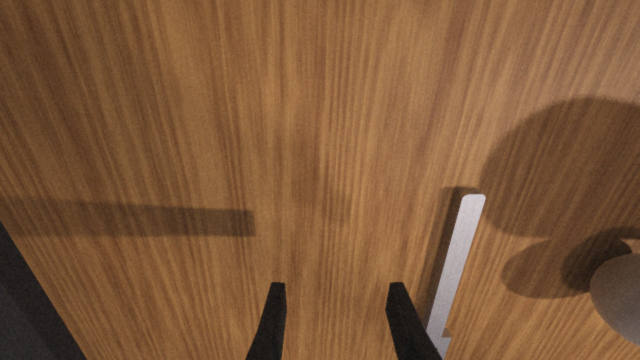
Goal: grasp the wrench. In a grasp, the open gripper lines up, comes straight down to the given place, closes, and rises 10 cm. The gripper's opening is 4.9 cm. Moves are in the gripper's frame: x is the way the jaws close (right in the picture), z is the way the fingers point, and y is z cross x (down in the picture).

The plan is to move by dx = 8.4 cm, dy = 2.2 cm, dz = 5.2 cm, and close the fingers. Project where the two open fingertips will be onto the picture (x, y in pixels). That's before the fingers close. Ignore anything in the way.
(415, 256) and (485, 256)

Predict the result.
It's held firmly, and lifts cleanly.

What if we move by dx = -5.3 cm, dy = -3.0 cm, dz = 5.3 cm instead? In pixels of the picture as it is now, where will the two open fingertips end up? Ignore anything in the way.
(204, 188) and (286, 189)

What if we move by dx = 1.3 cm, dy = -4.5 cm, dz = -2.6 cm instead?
(311, 265) and (462, 265)
